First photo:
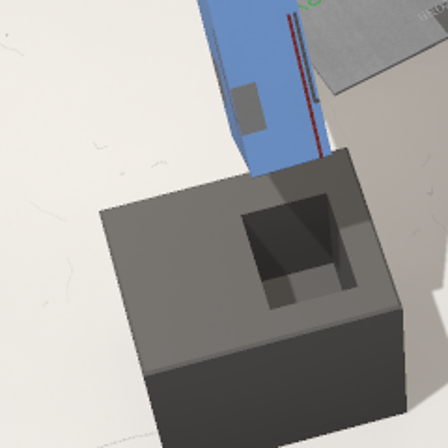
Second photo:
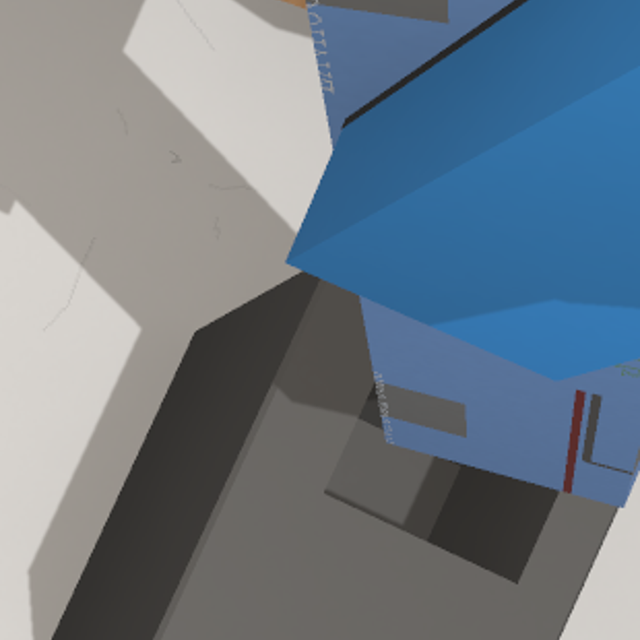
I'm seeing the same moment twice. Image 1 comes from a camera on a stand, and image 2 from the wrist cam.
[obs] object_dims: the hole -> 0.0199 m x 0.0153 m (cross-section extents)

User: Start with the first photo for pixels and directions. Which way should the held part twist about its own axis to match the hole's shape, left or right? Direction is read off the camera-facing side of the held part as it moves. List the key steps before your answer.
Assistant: Across its tip, its midline runs from (242, 157) to (319, 134)
Matched to the hole, that would run from (241, 156) to (320, 134)
So it's rolled about 2° right
=> Left

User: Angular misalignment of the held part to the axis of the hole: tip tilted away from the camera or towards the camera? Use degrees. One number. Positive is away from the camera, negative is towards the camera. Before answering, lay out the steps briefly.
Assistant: If it were straight, the held part would be seen about 36° from end-on
It's seen about 65° from end-on
Its rear end leans 65 - 36 = 29° away from the camera, so its tip points towards the camera
=> -29

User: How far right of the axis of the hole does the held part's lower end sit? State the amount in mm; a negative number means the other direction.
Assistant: -0.8

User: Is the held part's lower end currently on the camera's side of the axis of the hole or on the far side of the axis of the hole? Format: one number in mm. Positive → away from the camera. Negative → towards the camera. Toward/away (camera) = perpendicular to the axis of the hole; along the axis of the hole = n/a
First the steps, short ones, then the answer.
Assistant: The first photo: tip at (281, 145), hole at (298, 250)
The second photo: tip at (532, 401), hole at (453, 465)
Let g be the gap along the axis, d the offset away from the first photo's camera, and s the offset to the right in the first photo
s ≈ -0.8 mm
In the first photo it looks 17.1 mm out along the axis: 0.55 g + 0.84 d = 17.1
In the second photo it looks 6.6 mm out along the axis: 0.47 g - 0.59 d + 0.66 s = 6.6
Solving: g = 22.4 mm, d = 5.7 mm
=> +5.7

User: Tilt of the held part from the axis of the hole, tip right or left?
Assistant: Right

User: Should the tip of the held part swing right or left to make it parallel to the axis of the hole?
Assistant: Left
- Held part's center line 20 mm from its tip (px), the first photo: (253, 32)
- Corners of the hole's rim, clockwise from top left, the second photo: (390, 348), (583, 438), (517, 584), (323, 493)
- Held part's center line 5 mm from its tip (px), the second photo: (533, 380)
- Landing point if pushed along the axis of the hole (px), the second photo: (398, 438)
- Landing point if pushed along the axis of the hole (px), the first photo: (290, 223)

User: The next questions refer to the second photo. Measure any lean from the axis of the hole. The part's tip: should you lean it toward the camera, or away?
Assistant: toward
